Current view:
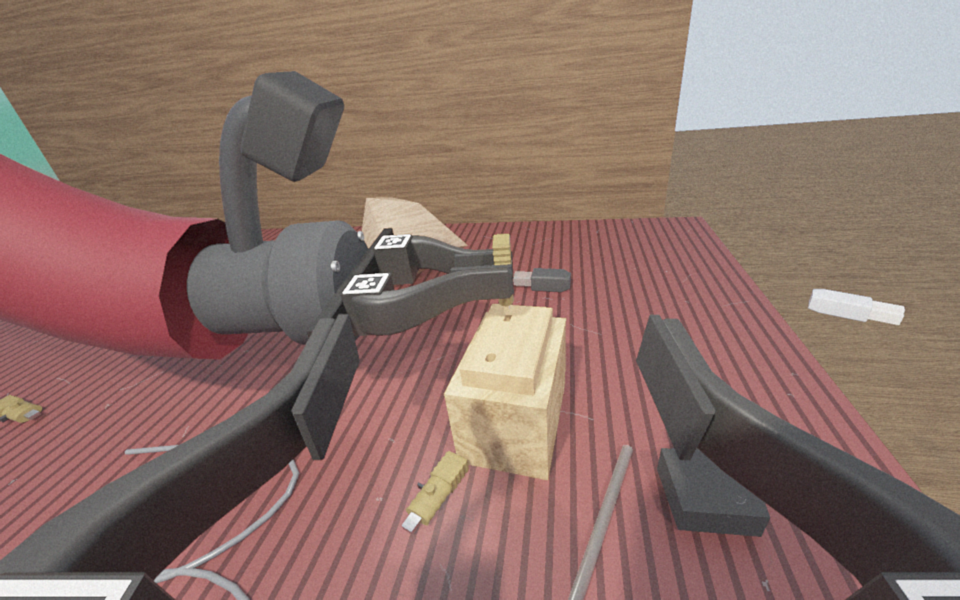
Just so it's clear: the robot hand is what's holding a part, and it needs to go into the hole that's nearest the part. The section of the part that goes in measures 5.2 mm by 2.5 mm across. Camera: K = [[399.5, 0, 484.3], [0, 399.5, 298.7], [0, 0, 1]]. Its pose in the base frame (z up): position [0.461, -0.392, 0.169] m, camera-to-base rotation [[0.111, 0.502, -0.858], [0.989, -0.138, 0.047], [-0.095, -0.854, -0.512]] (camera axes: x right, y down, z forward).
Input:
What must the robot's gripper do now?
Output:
Twist the part 13.3° clockwise, as seen from its top. Then guide it straight in.
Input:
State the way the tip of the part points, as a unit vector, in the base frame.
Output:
[0.00, 0.00, -1.00]
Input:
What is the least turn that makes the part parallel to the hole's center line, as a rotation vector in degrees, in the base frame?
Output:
[0, 0, 0]
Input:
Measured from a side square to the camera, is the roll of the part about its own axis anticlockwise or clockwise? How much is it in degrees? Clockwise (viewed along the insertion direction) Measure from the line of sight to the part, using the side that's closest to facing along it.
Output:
Hard to tell from this view: probably between 36.0° clockwise and 5.0° anticlockwise. A closer look or another angle would help.
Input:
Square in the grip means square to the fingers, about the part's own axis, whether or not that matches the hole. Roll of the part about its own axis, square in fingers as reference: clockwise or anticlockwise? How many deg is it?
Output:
Unclear from this view: somewhere between 8.0° clockwise and 33.0° anticlockwise. A closer look or another angle would help.
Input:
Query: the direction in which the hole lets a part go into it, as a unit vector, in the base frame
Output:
[0.00, 0.00, -1.00]
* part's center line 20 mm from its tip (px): (504, 275)
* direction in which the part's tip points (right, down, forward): [0.10, 0.85, 0.51]
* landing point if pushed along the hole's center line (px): (507, 317)
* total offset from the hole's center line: 0.2 mm
